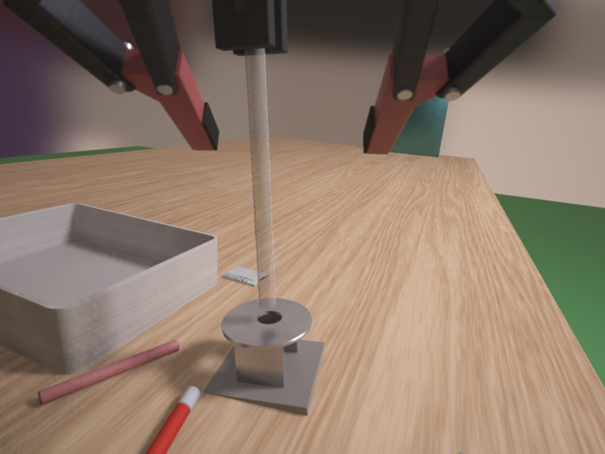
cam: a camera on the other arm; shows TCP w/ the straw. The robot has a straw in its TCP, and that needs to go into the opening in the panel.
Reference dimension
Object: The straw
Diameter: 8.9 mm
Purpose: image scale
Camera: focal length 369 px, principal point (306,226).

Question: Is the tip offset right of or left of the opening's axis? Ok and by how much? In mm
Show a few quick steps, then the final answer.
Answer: Tip at (267,304), opening at (269,317)
Gap along the axis ≈ 9.4 mm
Pushed straight in, it lands at (268,319)
Its miss has a component of 1.6 px left
Scale that way ≈ 1.81 px/mm
Offset = 1.6 / 1.81 = 0.9 mm
Answer: 0.9 mm left
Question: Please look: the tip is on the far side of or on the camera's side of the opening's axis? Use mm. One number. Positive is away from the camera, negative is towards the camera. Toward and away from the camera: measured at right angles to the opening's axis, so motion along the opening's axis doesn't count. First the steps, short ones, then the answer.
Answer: Tip at (267,304), opening at (269,317)
Gap along the axis ≈ 9.4 mm
Pushed straight in, it lands at (268,319)
Its miss has a component of 2.0 px towards the camera
Scale that way ≈ 0.94 px/mm
Offset = 2.0 / 0.94 = 2.1 mm
Answer: -2.1
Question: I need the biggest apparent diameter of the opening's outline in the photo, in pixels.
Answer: 25
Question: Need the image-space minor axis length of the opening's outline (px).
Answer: 13
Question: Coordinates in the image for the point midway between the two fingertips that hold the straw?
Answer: (253,50)
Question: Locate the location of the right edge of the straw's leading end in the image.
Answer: (275,303)
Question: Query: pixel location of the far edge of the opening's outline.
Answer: (269,310)
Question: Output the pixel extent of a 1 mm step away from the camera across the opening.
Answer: 0.9
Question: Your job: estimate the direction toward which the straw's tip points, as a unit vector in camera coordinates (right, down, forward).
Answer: [0.01, 0.96, 0.29]
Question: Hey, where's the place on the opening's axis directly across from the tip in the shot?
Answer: (268,302)
